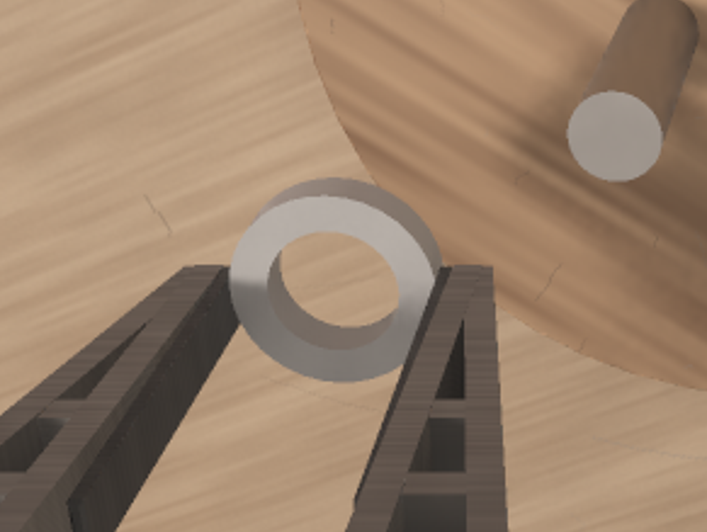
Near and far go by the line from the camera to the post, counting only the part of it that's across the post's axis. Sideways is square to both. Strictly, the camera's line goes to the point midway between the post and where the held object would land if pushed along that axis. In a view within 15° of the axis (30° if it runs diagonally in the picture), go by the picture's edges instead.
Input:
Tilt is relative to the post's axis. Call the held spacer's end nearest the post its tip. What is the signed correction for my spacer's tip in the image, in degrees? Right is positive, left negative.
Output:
4°

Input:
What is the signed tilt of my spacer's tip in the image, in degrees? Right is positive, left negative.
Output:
-4°

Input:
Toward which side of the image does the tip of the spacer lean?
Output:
Left

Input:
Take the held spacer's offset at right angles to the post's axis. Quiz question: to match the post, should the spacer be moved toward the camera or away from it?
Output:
Toward it

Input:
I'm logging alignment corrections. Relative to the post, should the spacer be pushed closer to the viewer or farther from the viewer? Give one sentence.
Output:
It should be pushed closer to the viewer.

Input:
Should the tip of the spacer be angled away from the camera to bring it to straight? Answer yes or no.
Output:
no

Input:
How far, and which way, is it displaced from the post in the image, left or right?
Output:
16.5 mm left
